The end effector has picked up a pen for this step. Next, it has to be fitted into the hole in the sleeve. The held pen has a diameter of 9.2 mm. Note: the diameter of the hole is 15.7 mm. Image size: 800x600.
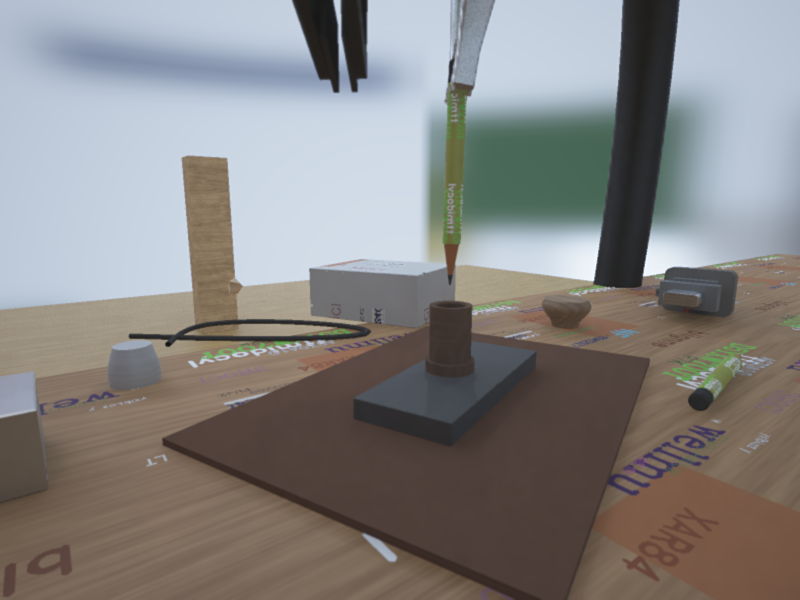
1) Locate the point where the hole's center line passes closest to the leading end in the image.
(451, 284)
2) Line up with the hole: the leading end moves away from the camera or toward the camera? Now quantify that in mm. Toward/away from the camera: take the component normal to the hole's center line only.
Hard to tell from this view: probably between 7.0 mm toward and 5.0 mm away. I'd look again from closer, or from another side.
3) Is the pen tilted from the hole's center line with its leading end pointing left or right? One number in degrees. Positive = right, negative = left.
-1
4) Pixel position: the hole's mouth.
(450, 304)
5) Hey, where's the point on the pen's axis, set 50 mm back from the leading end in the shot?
(453, 185)
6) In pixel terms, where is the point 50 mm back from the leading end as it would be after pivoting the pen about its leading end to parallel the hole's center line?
(451, 185)
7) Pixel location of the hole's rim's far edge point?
(450, 301)
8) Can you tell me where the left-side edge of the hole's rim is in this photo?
(435, 304)
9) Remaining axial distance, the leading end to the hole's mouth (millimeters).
10.5 mm
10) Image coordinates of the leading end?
(449, 285)
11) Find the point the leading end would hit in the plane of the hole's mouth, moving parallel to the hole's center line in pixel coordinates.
(449, 305)
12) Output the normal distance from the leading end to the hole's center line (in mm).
1.7 mm
